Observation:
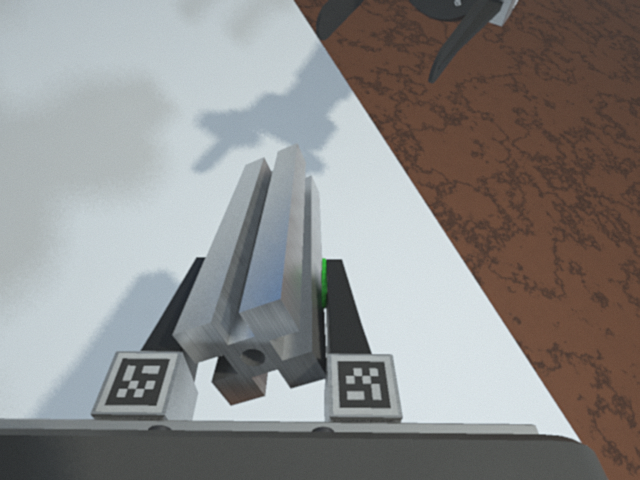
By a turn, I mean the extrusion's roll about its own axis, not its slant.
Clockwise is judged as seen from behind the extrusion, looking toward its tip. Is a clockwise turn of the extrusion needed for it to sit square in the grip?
yes
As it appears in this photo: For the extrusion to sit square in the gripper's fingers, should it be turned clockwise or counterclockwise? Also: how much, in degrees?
24° clockwise
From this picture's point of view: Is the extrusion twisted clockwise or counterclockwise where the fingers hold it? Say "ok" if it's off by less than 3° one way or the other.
counterclockwise
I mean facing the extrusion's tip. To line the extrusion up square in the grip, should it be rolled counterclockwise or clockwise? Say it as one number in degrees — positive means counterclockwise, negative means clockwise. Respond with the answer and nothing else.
24
